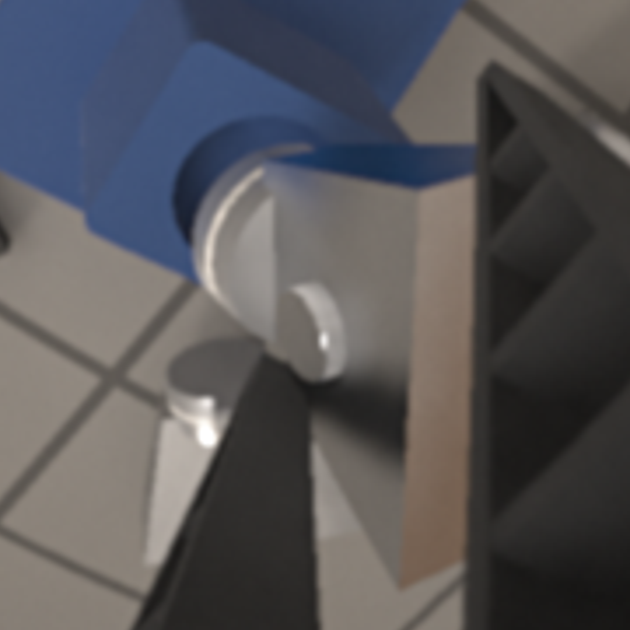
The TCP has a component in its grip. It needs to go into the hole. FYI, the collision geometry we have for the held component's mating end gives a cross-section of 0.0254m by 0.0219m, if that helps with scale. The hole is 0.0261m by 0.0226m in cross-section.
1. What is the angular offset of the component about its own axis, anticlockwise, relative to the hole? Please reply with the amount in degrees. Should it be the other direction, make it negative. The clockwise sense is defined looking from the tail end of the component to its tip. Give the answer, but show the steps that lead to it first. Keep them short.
Across its tip, its midline runs from (180, 248) to (355, 204)
Matched to the hole, that would run from (192, 196) to (343, 251)
So it's rolled about 32° anticlockwise
So: 32
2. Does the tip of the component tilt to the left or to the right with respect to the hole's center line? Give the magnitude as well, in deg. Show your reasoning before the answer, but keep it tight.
Tip at (271, 226)
30 mm back along its center line: (425, 341)
If it were straight, that would be at (332, 369)
The difference has a component of 97.4 px to the right
At about 10.35 px/mm, that's 97.4 / 10.35 = 9.4 mm
Its tail end leans asin(9.4 / 30) = 18° that way, so its tip points to the left
So: left, 18°
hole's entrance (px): (260, 197)
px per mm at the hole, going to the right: 7.9
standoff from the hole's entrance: 7.6 mm
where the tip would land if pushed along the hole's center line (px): (260, 198)
